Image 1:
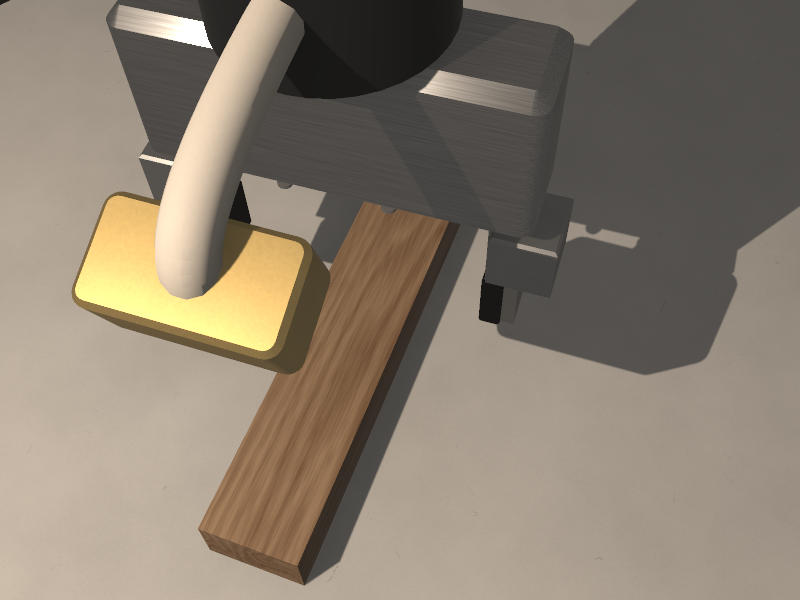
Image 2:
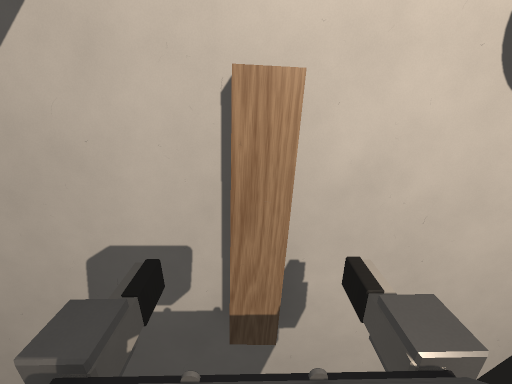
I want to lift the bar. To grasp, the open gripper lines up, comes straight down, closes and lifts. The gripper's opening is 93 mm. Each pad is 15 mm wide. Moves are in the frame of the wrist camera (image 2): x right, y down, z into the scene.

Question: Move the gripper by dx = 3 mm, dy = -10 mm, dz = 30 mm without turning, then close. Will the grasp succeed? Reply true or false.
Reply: false

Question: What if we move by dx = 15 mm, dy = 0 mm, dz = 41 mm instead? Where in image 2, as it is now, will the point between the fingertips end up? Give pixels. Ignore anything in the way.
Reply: [275, 251]

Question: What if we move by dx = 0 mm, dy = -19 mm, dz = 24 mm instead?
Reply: [254, 227]

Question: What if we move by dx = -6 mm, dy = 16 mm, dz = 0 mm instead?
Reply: [241, 303]
